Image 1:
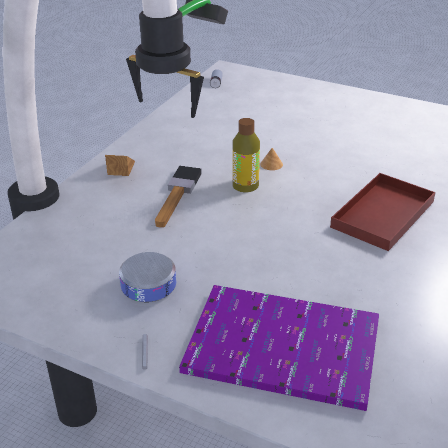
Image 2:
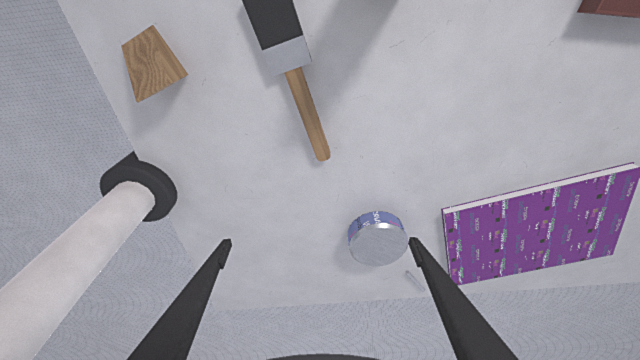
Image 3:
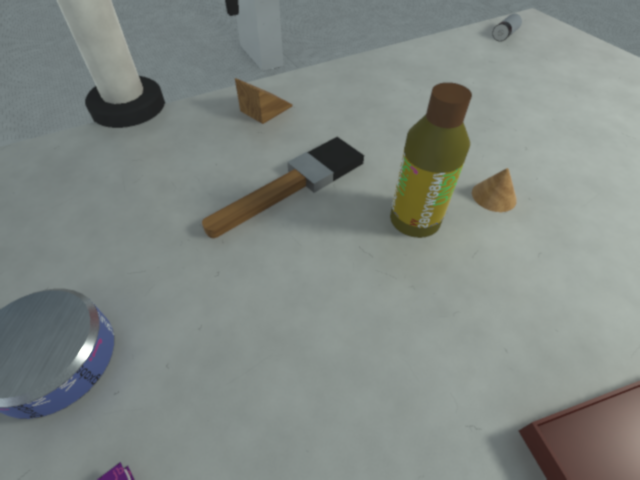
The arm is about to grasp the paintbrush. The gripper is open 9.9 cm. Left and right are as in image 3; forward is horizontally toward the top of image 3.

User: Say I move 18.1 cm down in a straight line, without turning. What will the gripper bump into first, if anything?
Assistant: Nothing
